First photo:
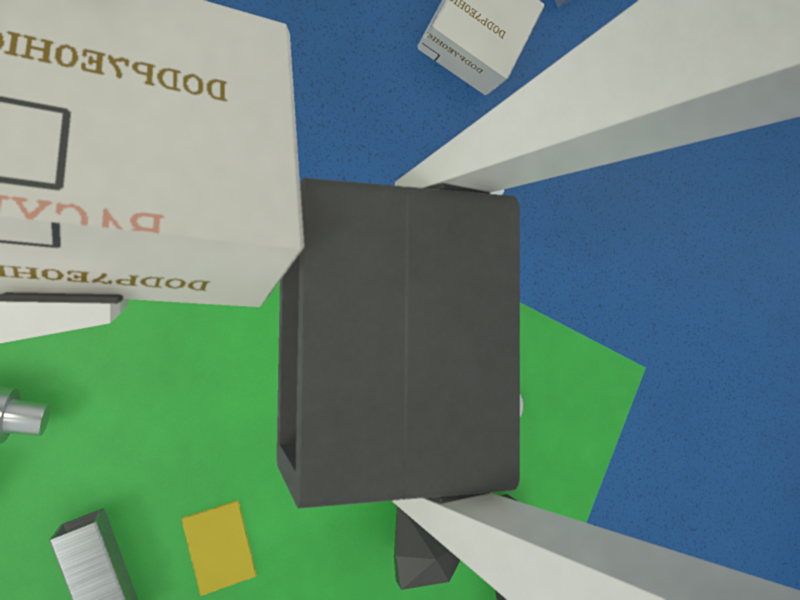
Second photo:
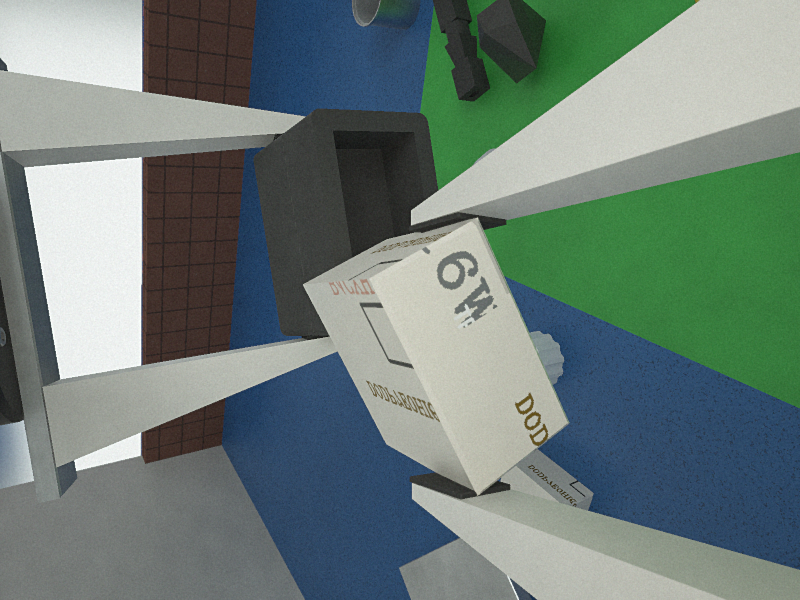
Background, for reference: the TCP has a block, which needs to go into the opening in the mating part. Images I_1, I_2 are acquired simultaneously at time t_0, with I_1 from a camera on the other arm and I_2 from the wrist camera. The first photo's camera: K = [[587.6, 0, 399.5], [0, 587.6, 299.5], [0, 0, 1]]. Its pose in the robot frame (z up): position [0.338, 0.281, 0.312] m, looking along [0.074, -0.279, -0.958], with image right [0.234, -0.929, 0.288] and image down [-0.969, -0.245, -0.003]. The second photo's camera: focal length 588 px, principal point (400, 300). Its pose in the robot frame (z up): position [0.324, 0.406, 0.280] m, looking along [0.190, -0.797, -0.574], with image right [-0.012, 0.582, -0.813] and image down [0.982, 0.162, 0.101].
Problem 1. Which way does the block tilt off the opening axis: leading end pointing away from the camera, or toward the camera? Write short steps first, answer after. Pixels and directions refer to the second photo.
If it were straight, the block would be seen about 32° from end-on
It's seen about 23° from end-on
Its tail end leans 32 - 23 = 9° toward the camera, so its leading end points away from the camera
So: Away

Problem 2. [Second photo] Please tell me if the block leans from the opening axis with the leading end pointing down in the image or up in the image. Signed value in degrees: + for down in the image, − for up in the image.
-2

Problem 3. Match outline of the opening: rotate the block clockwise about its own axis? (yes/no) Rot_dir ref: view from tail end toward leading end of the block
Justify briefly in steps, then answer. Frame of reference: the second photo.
Across its leading end, its midline runs from (346, 264) to (421, 413)
Matched to the opening, that would run from (373, 256) to (396, 425)
So it's rolled about 20° counterclockwise
So: Yes

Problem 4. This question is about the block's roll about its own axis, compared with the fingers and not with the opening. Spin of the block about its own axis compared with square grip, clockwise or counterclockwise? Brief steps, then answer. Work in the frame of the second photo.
Across its leading end, its midline runs from (346, 264) to (421, 413)
Square in the fingers, that would run from (387, 255) to (382, 427)
So it's rolled about 30° counterclockwise
So: Counterclockwise

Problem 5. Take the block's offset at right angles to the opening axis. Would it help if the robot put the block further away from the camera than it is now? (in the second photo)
Yes

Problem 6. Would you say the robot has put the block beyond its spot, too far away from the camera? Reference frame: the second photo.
No
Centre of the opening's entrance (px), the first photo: (288, 338)
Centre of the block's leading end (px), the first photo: (277, 168)
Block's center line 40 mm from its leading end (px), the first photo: (43, 128)
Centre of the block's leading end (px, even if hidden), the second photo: (385, 341)
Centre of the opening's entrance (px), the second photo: (388, 218)
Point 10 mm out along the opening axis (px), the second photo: (408, 211)
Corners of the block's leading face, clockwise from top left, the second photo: (306, 286), (383, 244), (454, 390), (386, 438)
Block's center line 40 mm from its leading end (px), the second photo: (458, 353)
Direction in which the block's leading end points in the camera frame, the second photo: [-0.41, 0.00, 0.91]
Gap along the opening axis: 4.2 mm
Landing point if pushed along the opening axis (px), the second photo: (377, 341)
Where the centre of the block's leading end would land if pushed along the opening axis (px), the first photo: (298, 170)
